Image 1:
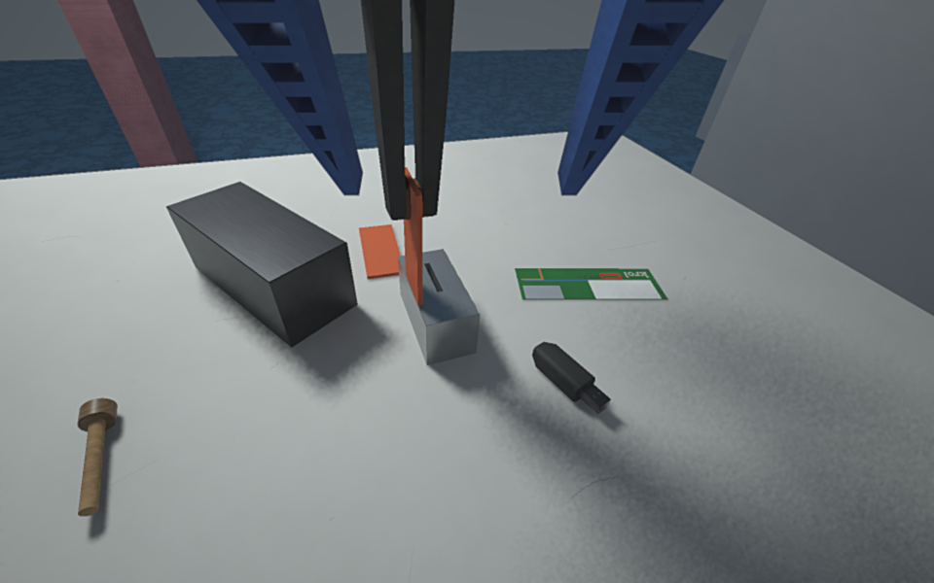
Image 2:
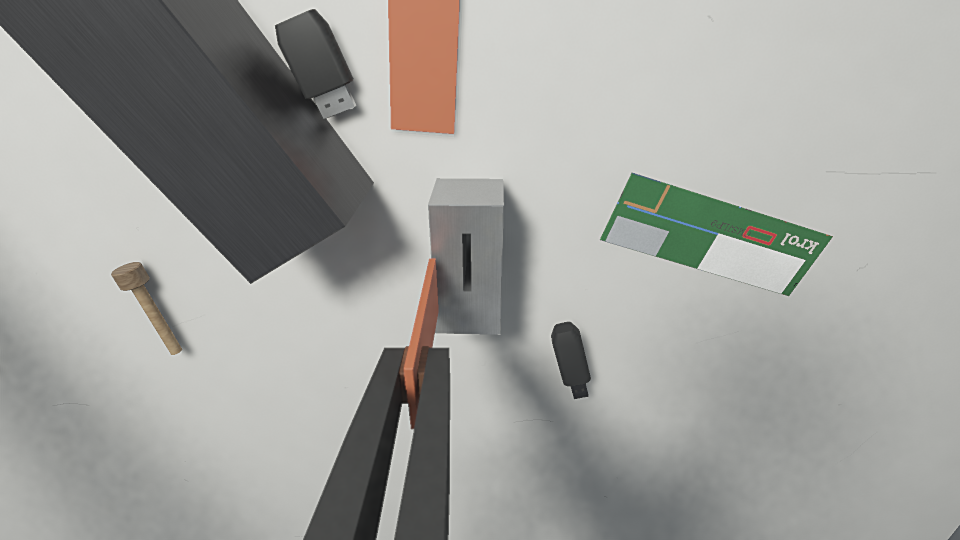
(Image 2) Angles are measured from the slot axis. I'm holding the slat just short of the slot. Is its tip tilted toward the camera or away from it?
Toward the camera.
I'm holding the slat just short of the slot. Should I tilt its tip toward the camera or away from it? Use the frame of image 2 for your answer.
Away from the camera.
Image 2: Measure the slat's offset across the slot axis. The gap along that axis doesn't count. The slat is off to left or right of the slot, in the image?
Left
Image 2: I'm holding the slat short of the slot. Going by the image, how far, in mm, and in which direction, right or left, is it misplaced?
11.8 mm, left
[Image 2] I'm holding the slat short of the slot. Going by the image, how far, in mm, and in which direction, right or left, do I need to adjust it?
11.8 mm, right
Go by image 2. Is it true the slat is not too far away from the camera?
No
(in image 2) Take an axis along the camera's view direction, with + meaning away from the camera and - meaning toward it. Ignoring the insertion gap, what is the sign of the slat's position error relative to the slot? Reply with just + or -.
+
